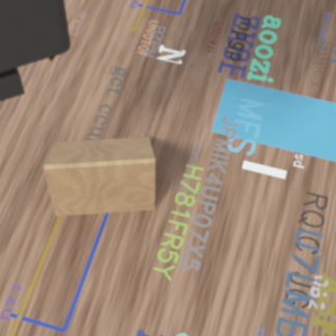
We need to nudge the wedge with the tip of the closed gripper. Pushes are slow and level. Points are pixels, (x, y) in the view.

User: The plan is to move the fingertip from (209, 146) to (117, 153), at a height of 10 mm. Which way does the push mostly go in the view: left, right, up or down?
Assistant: left

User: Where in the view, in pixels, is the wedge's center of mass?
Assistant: (102, 171)

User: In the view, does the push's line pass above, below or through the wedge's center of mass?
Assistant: Above it

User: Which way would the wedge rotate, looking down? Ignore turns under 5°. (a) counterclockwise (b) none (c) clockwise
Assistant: a
